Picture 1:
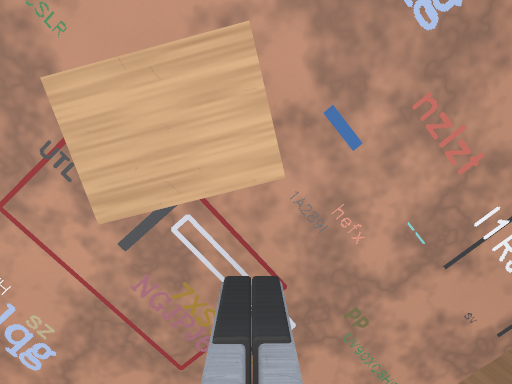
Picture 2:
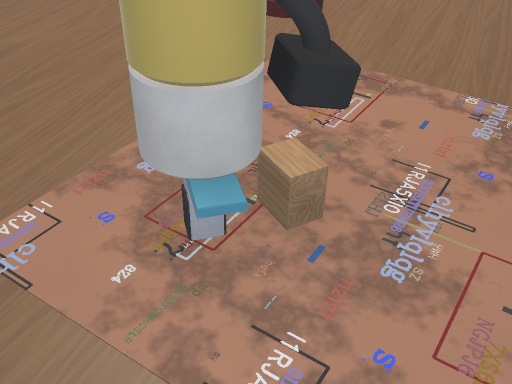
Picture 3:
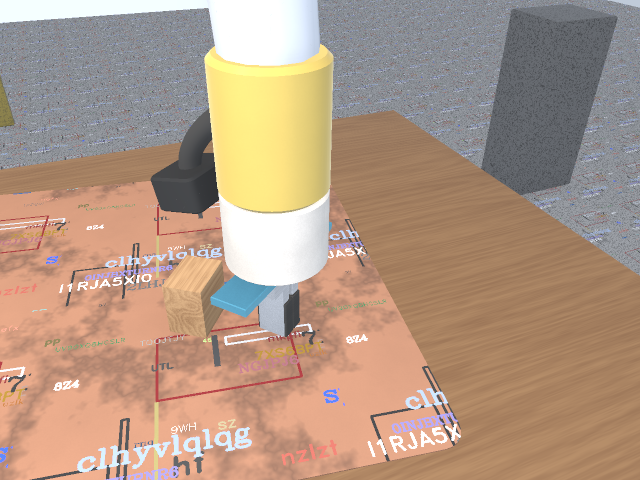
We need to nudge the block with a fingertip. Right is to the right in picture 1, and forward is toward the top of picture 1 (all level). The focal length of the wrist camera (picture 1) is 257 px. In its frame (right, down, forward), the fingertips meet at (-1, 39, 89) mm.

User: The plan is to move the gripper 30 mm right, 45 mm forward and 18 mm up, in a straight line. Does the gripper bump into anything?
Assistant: No
